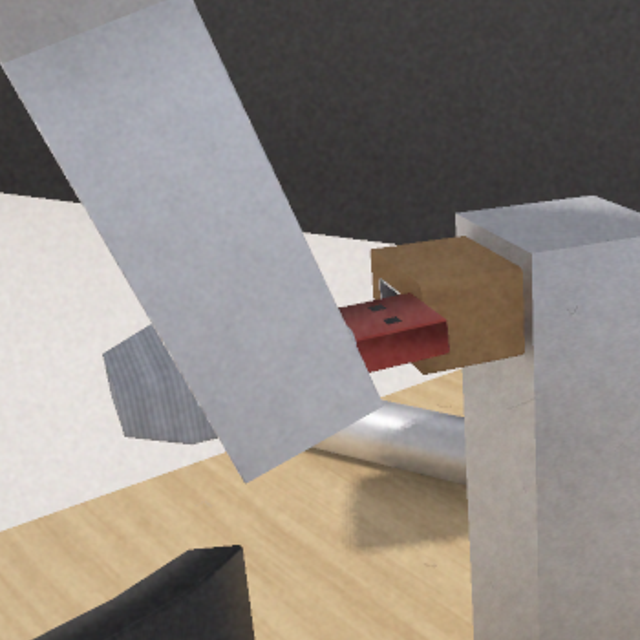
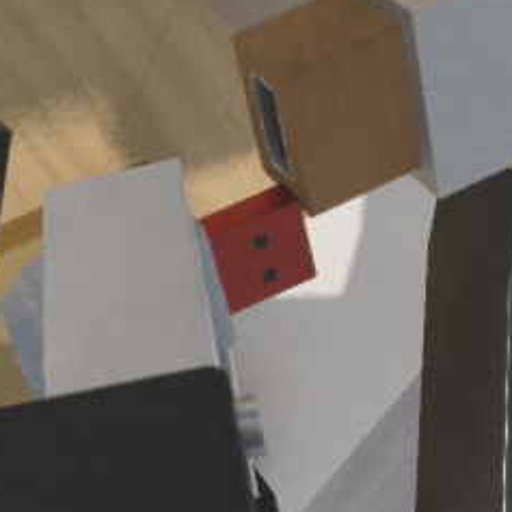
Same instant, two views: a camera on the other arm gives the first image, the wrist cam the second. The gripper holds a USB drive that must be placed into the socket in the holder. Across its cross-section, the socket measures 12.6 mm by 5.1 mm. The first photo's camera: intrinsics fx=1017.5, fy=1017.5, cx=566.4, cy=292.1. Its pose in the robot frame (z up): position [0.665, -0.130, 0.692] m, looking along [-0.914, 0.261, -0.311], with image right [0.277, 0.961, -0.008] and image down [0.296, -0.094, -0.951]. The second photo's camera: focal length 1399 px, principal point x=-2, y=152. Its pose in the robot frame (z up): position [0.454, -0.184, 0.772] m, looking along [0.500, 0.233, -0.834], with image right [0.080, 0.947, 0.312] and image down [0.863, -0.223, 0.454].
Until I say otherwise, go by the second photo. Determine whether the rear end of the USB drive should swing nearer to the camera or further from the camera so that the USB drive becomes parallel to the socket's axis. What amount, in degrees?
2.3° nearer
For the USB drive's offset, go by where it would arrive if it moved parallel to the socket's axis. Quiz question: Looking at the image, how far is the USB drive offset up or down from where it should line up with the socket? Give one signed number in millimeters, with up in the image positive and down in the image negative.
-12.2 mm
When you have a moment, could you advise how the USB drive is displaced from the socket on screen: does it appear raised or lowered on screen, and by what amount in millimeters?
Lowered, 12.2 mm
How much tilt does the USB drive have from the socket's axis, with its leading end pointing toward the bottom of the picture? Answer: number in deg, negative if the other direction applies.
1.1
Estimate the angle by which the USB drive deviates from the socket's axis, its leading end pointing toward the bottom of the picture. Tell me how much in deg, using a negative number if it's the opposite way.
1.1
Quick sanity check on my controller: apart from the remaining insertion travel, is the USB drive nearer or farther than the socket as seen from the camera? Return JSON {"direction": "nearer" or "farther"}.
{"direction": "farther"}
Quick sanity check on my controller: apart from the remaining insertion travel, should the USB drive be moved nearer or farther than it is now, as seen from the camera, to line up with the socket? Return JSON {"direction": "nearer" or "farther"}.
{"direction": "nearer"}
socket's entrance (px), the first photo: x=396, y=309
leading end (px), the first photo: x=430, y=321
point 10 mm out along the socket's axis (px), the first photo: x=323, y=321
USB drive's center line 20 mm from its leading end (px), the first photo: x=267, y=358
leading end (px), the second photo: x=300, y=229
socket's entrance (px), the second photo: x=272, y=126
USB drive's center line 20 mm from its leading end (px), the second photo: x=146, y=297
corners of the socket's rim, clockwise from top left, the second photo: x=251, y=72, x=273, y=91, x=292, y=180, x=271, y=160
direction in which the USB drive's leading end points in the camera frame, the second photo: [0.92, -0.39, 0.08]
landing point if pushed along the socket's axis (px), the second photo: x=303, y=228
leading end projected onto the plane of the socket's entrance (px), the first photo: x=432, y=321
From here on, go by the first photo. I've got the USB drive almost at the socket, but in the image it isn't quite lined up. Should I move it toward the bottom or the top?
top
